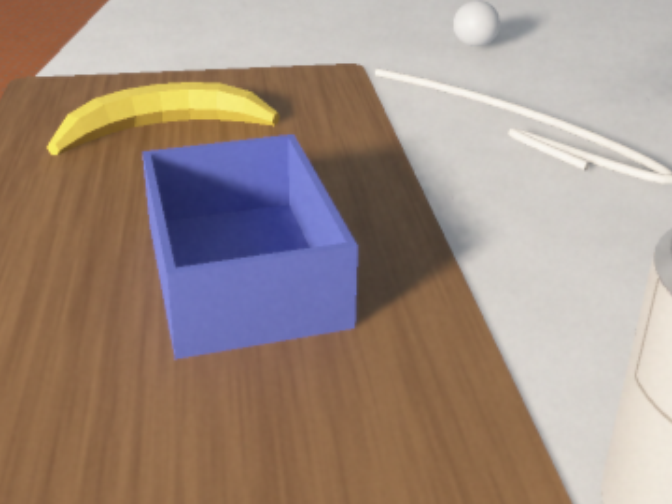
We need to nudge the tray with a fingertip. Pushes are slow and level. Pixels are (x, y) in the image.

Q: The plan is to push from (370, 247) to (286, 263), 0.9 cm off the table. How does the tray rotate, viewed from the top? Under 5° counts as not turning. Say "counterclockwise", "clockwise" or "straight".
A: clockwise
